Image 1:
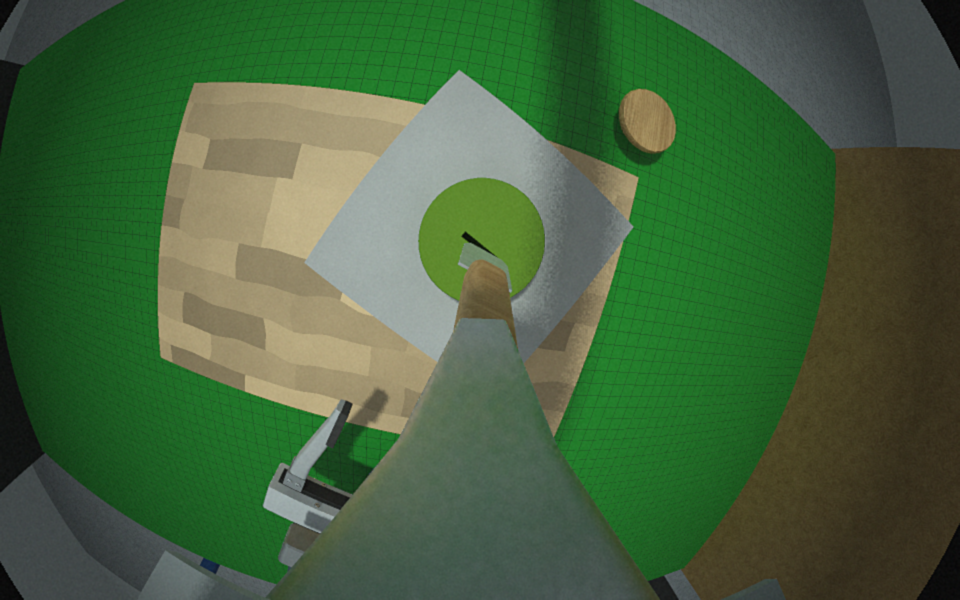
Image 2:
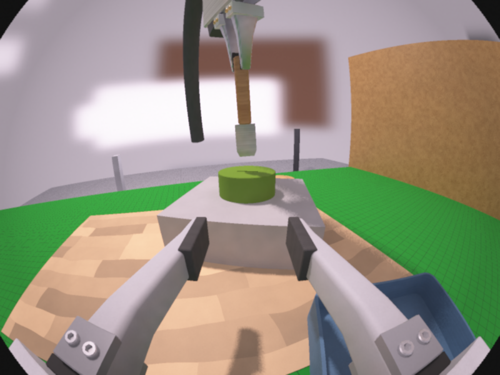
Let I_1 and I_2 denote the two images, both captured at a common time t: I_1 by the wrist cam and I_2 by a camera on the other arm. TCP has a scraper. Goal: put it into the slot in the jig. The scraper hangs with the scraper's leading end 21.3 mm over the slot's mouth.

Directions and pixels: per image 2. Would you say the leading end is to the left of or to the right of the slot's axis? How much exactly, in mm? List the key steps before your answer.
Leading end at [247, 156], slot at [247, 171]
Gap along the axis ≈ 21.3 mm
Pushed straight in, it lands at [247, 171]
Its miss has a component of 0.1 px left
Scale that way ≈ 0.72 px/mm
Offset = 0.1 / 0.72 = 0.1 mm
Answer: 0.1 mm left

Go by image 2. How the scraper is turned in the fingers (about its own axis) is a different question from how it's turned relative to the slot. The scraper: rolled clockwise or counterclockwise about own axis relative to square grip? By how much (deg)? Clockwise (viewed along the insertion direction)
27° clockwise

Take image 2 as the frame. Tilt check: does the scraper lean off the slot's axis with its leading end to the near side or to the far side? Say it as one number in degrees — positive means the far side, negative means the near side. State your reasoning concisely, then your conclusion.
If it were straight, the scraper would be seen about 83° from end-on
It's seen about 70° from end-on
Its tail end leans 83 - 70 = 13° to the near side, so its leading end points to the far side
Answer: 13

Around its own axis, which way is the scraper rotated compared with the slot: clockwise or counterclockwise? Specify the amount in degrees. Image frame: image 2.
11° counterclockwise
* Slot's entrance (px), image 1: [481, 248]
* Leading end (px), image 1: [485, 251]
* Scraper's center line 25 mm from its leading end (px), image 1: [485, 264]
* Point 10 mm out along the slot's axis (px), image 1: [483, 249]
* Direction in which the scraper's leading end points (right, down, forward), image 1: [0.05, -0.38, 0.93]
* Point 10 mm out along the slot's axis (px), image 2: [247, 164]
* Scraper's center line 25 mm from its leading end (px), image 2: [245, 138]
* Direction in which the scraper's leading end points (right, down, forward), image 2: [0.06, 0.87, 0.50]
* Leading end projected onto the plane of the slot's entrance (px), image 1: [480, 248]

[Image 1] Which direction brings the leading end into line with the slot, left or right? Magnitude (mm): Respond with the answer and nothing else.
0.3 mm right
